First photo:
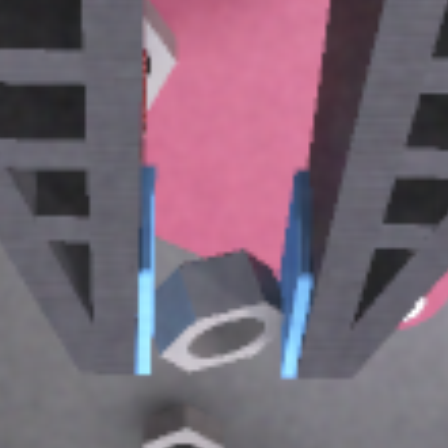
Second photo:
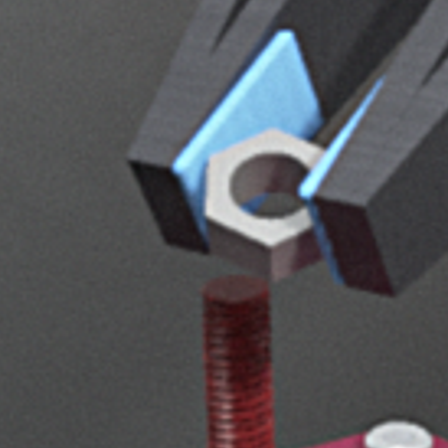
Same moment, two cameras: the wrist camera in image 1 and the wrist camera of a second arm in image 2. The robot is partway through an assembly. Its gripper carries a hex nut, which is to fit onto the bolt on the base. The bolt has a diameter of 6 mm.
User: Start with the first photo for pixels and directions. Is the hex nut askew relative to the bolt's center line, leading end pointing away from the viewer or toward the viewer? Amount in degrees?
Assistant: 29° toward
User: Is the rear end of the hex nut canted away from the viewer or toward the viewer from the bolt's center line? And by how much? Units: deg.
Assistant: 29° away
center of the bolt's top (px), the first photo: (109, 166)
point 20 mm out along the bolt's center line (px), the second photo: (227, 53)
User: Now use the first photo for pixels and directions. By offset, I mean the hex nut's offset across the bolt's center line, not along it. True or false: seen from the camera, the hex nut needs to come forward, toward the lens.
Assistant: True
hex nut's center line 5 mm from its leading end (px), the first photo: (226, 337)
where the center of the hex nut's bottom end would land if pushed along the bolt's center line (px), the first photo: (205, 225)
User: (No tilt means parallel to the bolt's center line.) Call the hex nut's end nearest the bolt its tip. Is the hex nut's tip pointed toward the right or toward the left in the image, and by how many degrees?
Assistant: Toward the left, 18°
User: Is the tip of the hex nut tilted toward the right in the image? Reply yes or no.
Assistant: no
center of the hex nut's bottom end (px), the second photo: (274, 226)
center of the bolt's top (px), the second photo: (235, 286)
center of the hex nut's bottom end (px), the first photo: (207, 282)
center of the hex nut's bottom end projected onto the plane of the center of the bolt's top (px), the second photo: (276, 328)
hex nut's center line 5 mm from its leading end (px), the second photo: (271, 186)
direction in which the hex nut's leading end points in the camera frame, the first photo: [-0.29, -0.84, 0.46]
